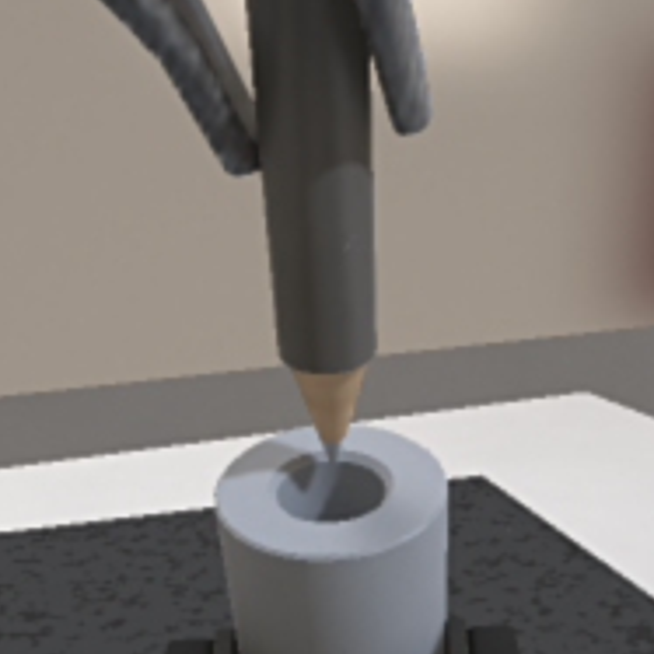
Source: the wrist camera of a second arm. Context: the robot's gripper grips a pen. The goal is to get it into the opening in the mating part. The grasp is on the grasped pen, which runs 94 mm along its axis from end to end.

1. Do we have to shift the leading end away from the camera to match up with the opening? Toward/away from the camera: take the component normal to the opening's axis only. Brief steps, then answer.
Leading end at (333, 461), opening at (330, 484)
Gap along the axis ≈ 0.2 mm
Pushed straight in, it lands at (333, 462)
Its miss has a component of 21.9 px away from the camera
Scale that way ≈ 5.13 px/mm
Offset = 21.9 / 5.13 = 4.3 mm
Answer: no
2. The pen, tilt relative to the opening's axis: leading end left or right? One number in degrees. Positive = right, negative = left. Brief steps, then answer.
Leading end at (333, 461)
30 mm back along its center line: (317, 182)
If it were straight, that would be at (313, 180)
The difference has a component of 3.8 px right
At about 10.93 px/mm, that's 3.8 / 10.93 = 0.3 mm
Its rear end leans asin(0.3 / 30) = 1° that way, so its leading end points left
Answer: -1
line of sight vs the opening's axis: 56°
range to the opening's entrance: 12.1 cm
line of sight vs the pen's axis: 56°
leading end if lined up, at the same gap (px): (330, 483)
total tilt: 1°
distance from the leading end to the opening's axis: 4.3 mm
